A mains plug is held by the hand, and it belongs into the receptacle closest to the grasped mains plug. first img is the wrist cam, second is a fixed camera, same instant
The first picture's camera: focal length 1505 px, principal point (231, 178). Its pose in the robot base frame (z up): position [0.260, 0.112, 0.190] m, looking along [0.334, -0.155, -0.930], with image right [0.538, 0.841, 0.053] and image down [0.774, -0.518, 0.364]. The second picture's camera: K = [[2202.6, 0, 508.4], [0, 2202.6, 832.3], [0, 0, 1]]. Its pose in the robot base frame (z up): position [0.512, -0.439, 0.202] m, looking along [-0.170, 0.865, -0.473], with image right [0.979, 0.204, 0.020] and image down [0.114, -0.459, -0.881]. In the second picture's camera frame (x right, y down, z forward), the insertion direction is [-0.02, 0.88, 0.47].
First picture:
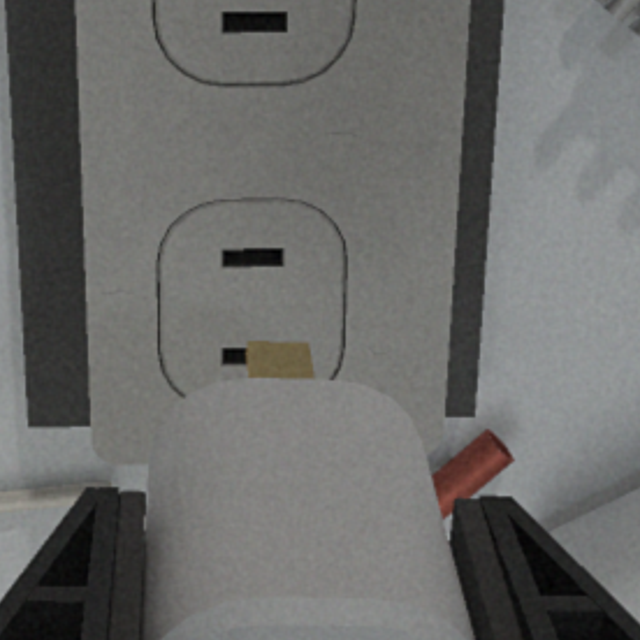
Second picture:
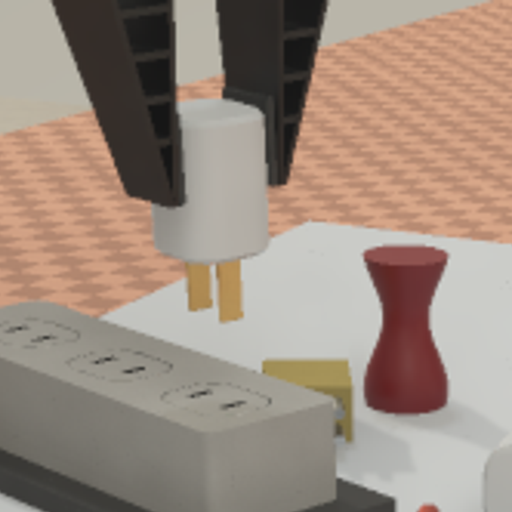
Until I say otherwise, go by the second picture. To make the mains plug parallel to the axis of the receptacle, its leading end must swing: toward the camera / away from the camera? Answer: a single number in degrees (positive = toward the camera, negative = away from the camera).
1

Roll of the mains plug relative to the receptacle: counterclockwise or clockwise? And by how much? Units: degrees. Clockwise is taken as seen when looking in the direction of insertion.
2° clockwise

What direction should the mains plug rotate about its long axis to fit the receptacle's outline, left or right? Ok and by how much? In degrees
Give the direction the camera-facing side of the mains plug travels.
2° right

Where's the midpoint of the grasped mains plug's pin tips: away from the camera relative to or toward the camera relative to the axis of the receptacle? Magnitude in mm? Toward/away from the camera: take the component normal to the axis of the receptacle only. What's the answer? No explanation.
0.4 mm away
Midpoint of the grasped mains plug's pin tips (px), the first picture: (274, 400)
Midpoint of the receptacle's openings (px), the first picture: (252, 307)
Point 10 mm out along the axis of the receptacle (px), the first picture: (258, 348)
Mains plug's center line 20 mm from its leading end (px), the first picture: (285, 513)
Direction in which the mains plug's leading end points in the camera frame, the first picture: [-0.03, -0.38, 0.93]
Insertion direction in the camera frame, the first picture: [-0.05, -0.36, 0.93]
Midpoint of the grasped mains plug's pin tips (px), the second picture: (215, 315)
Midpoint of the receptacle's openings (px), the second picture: (216, 399)
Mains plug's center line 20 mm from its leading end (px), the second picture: (211, 234)
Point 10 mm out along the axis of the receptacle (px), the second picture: (214, 360)
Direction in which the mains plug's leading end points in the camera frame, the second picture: [-0.01, 0.87, 0.50]
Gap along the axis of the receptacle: 21.4 mm
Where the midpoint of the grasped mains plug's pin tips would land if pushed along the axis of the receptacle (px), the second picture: (219, 398)
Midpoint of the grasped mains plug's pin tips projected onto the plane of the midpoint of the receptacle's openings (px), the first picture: (259, 308)

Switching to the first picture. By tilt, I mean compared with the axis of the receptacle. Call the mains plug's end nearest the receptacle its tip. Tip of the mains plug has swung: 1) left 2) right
2
